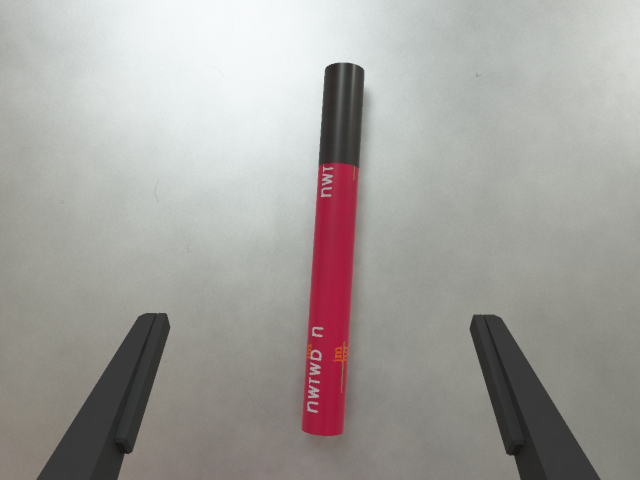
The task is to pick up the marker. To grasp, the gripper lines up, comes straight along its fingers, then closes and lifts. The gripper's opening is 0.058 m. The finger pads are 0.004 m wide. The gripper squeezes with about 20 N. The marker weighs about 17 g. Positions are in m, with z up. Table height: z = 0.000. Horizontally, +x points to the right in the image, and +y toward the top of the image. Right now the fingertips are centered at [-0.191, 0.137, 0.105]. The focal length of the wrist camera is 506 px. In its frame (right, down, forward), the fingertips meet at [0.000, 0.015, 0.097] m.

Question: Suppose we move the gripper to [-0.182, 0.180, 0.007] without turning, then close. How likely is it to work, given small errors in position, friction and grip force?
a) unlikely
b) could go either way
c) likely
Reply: c

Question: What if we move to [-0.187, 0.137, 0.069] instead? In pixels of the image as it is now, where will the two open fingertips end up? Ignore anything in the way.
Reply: [227, 312] and [446, 313]

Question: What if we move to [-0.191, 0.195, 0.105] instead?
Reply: [178, 35] and [461, 36]
